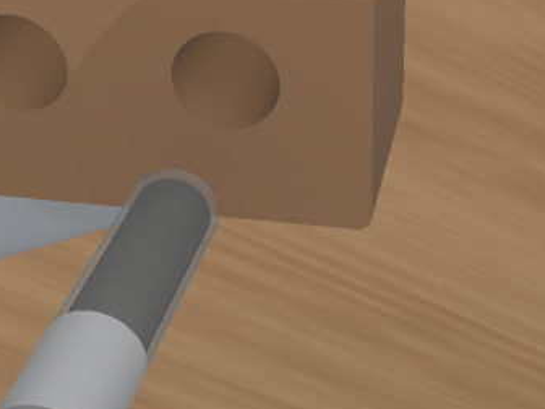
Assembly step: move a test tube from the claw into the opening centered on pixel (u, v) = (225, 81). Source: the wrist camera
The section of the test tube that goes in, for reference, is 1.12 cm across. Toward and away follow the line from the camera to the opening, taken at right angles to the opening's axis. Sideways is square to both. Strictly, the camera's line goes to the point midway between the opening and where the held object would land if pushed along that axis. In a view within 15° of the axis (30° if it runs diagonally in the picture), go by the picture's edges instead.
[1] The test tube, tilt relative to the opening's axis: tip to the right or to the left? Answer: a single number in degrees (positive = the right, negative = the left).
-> 1
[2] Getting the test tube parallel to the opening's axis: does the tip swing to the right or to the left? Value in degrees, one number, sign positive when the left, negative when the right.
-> 1
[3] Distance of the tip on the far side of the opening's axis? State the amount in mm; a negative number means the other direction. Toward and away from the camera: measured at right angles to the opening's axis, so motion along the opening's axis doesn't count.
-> 13
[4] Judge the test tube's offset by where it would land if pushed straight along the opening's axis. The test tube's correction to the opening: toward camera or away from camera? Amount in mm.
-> Toward camera, 13 mm.
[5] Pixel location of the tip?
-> (177, 204)
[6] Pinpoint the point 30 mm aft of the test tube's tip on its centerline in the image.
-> (88, 366)
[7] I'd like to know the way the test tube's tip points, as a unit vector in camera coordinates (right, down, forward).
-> [0.16, -0.42, 0.90]
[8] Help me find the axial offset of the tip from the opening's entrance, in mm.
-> 10 mm
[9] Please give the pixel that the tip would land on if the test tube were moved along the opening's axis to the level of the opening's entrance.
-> (198, 162)
